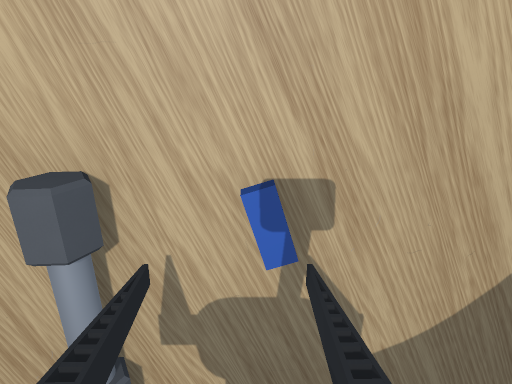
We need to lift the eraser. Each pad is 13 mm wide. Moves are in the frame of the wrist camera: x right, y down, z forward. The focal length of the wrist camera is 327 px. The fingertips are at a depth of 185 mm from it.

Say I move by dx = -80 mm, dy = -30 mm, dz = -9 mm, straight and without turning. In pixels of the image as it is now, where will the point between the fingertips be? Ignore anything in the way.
[78, 222]

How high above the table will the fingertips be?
33 mm

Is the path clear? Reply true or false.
false

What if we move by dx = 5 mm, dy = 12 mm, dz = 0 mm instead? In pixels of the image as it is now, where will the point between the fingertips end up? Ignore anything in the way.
[237, 294]

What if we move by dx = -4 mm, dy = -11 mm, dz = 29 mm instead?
[226, 246]
